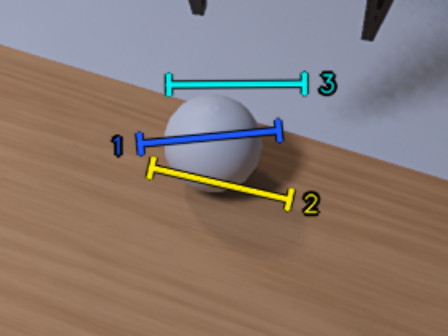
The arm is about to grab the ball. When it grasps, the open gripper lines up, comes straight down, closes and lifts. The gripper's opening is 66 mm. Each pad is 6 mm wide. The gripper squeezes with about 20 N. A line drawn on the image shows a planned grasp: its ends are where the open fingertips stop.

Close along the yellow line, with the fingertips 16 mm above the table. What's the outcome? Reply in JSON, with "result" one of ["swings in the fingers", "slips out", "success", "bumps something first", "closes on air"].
{"result": "slips out"}
